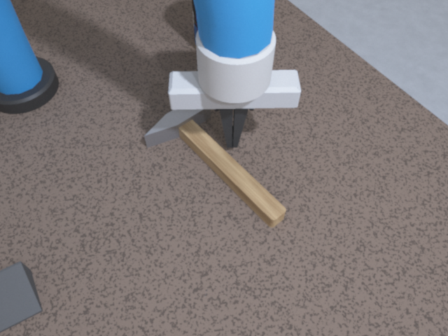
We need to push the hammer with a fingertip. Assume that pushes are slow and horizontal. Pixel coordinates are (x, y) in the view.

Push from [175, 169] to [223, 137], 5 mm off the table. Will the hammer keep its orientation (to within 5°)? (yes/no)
no
